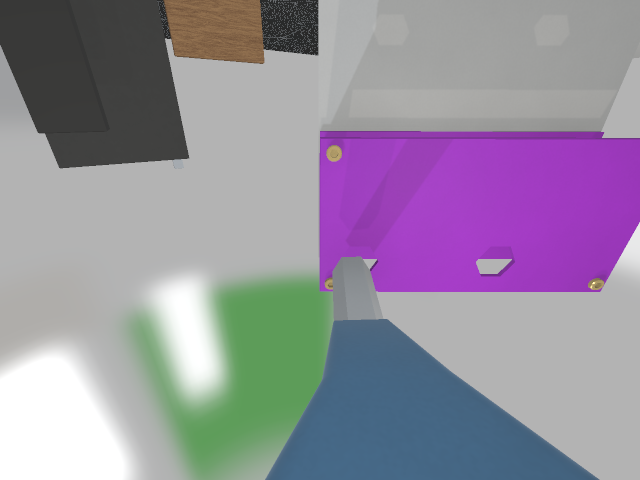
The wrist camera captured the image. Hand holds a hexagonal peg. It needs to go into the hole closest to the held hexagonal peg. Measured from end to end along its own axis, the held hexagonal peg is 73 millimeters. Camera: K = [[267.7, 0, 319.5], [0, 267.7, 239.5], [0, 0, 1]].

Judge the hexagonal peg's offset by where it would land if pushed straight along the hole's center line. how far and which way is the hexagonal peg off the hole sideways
4.1 mm left
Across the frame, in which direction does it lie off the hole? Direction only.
left
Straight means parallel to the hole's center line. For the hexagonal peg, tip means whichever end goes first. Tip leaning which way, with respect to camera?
Away from the camera.
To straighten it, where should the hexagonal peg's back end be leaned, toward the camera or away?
It should be leaned away from the camera.
